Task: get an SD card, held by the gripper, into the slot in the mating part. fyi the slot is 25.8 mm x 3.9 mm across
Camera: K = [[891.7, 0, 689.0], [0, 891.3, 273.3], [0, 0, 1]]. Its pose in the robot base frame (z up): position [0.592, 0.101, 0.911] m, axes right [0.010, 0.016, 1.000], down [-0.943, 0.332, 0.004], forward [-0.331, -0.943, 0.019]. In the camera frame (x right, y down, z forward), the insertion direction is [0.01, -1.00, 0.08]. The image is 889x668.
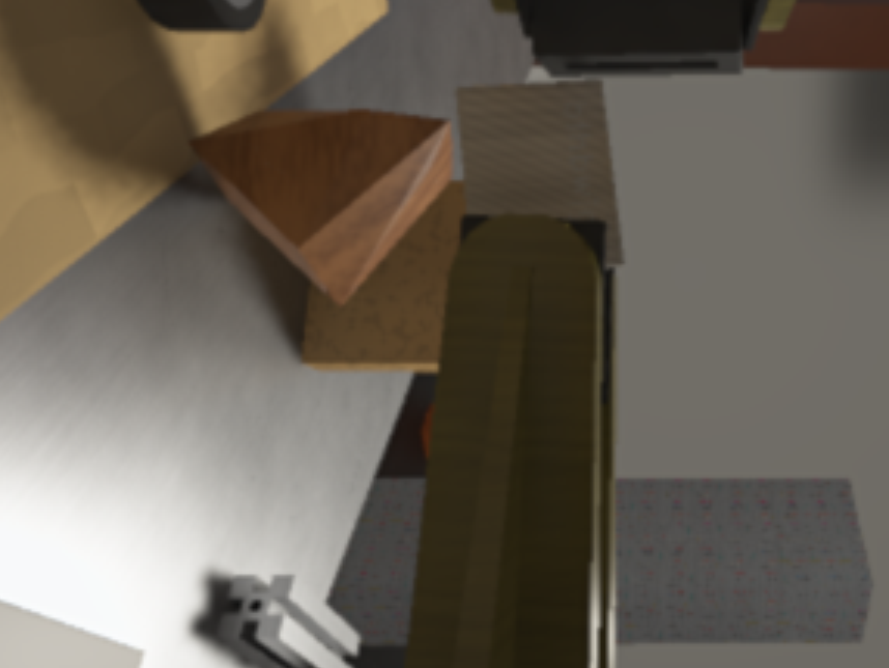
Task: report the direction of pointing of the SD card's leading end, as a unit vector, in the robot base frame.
[0.87, -0.48, -0.13]
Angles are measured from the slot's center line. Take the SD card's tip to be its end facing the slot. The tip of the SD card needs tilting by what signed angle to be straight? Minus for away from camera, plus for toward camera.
+6°
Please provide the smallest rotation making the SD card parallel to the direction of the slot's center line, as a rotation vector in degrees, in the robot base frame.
[-3, -7, 5]
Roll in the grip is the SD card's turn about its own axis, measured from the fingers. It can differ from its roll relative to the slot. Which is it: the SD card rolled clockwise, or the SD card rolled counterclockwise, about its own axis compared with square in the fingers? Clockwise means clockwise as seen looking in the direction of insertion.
Clockwise
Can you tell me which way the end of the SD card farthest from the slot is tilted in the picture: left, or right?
Right
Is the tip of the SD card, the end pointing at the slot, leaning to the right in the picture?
No
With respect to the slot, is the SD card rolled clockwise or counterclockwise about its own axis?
Clockwise
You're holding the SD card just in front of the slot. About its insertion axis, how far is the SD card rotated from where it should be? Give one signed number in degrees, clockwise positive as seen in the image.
+15°
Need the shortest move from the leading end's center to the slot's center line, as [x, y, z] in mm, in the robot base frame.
[0.0, 0.3, 18.4]
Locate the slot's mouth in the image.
x=640, y=65
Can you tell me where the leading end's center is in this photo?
x=529, y=85
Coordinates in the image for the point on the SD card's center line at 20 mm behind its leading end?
x=542, y=200
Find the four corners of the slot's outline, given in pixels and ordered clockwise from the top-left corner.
x=561, y=63, x=716, y=60, x=718, y=67, x=567, y=70
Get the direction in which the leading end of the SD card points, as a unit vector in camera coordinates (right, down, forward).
[-0.13, -0.98, 0.17]
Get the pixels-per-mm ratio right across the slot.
6.0
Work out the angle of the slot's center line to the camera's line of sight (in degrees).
72 degrees
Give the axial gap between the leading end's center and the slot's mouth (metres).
0.003 m
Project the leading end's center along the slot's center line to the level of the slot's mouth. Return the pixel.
x=530, y=64
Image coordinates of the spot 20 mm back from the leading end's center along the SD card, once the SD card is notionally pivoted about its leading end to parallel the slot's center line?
x=526, y=204
